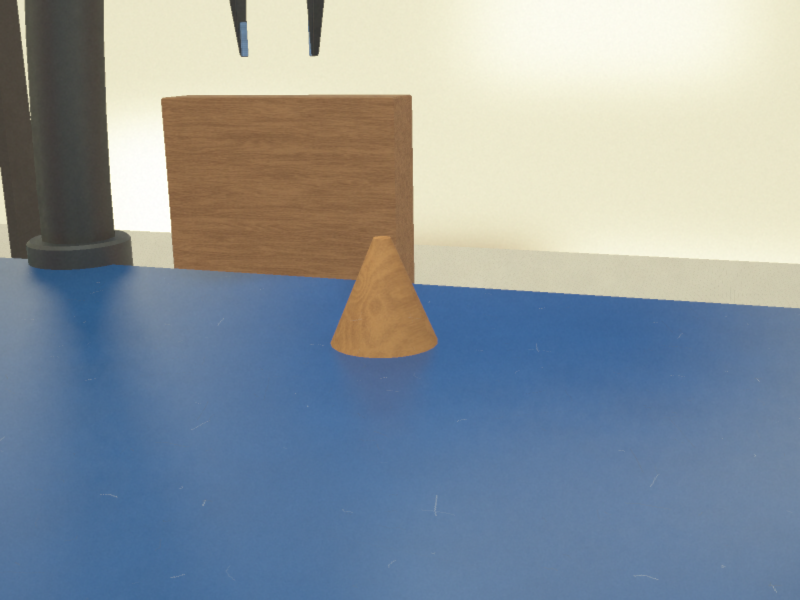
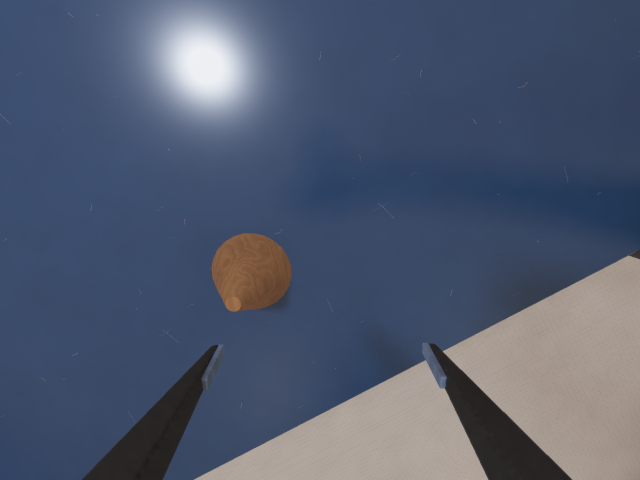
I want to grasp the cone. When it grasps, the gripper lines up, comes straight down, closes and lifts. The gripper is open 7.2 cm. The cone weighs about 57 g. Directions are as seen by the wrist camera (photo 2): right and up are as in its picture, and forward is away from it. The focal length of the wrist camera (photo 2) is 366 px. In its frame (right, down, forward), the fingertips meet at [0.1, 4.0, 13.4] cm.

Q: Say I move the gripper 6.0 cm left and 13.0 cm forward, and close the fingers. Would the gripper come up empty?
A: No
